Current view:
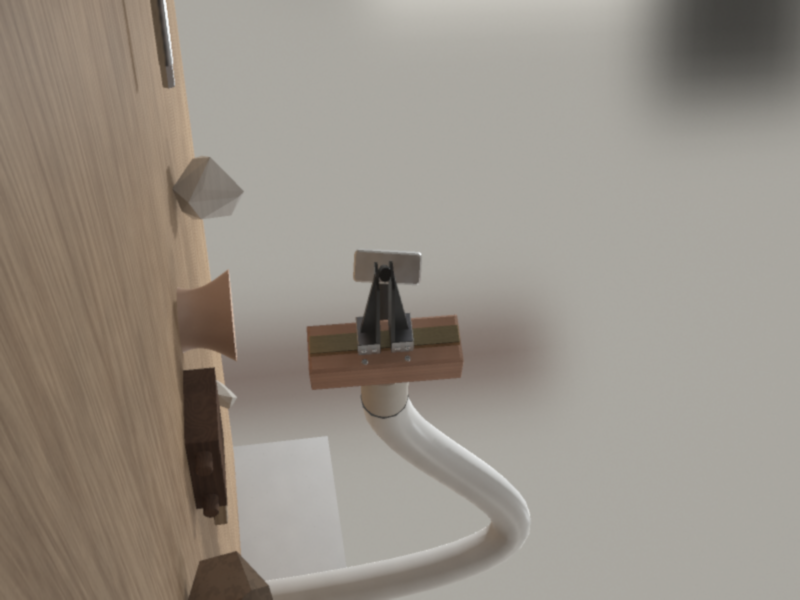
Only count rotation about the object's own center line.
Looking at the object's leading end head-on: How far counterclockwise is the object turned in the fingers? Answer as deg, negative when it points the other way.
-17
